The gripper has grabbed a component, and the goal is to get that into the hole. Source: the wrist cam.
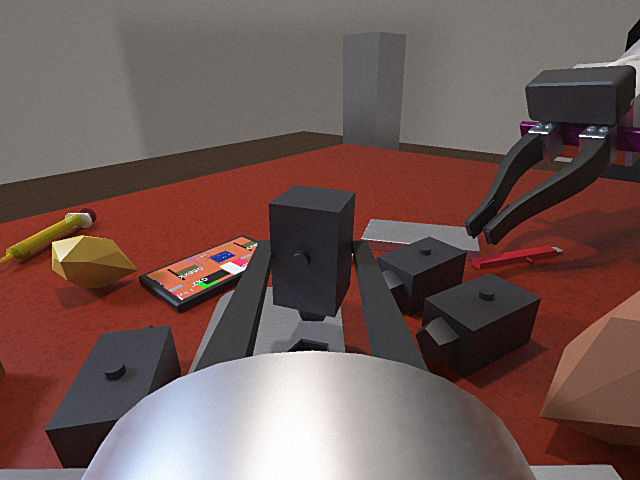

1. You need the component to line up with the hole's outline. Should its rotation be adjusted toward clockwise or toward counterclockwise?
It should be adjusted toward counterclockwise.

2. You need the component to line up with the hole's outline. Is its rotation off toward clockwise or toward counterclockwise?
It's off toward clockwise.

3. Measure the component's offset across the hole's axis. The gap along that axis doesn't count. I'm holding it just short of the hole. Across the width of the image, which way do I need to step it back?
To the left.

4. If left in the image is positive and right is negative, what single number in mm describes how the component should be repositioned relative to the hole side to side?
+3.3 mm

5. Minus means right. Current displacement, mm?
-3.3 mm

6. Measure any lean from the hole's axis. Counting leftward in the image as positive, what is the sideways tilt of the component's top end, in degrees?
-2°

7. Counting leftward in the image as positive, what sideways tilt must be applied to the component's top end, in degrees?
2°

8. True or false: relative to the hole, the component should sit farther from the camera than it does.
False

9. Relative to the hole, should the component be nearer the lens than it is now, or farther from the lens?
Nearer
